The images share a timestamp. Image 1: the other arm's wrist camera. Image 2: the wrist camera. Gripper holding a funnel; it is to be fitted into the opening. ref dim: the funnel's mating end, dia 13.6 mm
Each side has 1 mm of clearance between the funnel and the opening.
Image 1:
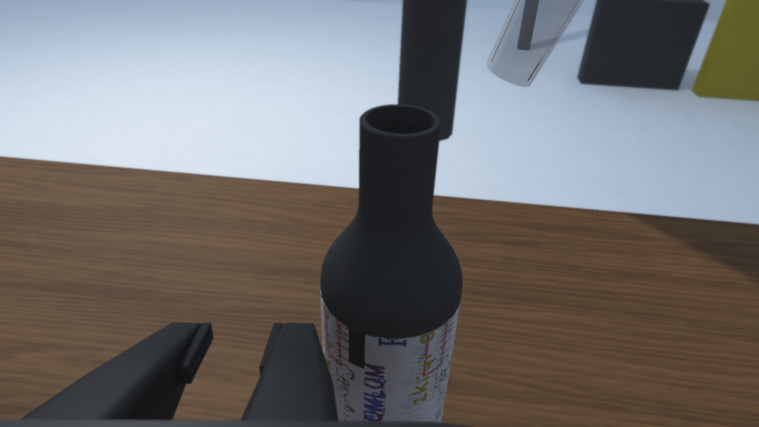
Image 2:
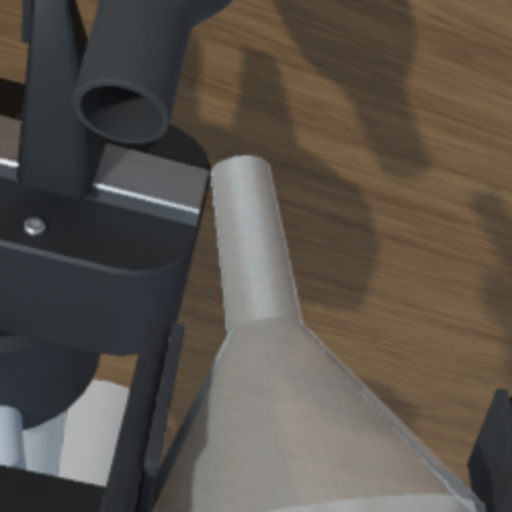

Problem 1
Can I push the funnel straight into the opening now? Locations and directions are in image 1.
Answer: Not yet. Tilt the funnel's tail end 18° to the left and 2° away from the viewer, pivoting on its tip. Shift the funnel 22.7 mm to the left and 8.3 mm toward the viewer. Then slide it straight in.
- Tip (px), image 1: [508, 73]
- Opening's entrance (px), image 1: [400, 119]
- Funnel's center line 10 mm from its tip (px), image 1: [531, 31]
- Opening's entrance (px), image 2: [121, 113]
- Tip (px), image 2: [240, 170]
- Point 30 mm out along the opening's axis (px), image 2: [88, 247]
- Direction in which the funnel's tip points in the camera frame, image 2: [-0.17, -0.95, 0.28]
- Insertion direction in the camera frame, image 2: [0.11, -0.90, 0.43]
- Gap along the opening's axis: 9.6 mm
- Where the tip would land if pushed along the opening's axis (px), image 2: [248, 129]
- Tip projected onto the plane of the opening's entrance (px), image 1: [501, 114]

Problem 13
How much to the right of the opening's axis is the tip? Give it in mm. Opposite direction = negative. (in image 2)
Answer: 23.6

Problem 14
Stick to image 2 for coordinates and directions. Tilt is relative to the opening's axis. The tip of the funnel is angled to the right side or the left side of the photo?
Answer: It is angled to the left side.

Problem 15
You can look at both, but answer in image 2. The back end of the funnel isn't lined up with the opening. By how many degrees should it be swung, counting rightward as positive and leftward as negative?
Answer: -18°
